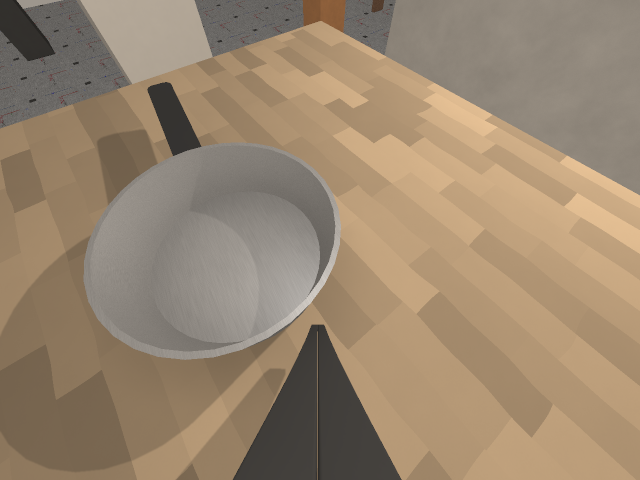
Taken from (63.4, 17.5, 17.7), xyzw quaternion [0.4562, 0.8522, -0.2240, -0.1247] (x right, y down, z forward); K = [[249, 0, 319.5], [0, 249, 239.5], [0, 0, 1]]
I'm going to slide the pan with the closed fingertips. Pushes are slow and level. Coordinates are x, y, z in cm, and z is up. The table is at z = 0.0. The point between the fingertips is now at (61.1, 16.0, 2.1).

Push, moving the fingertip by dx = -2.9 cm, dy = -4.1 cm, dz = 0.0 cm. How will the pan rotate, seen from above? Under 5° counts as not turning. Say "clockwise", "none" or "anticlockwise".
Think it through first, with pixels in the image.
The push goes from (317, 328) to (291, 257).
In the image, it goes mostly up.
The center of mass is at (229, 239).
The push's line passes right of the center of mass.
Pushing up, right of the center of mass, turns it counterclockwise.
Answer: anticlockwise

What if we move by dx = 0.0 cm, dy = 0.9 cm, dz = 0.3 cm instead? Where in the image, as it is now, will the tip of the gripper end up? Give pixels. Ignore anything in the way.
(331, 336)

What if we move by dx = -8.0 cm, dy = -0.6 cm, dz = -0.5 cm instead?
(370, 232)
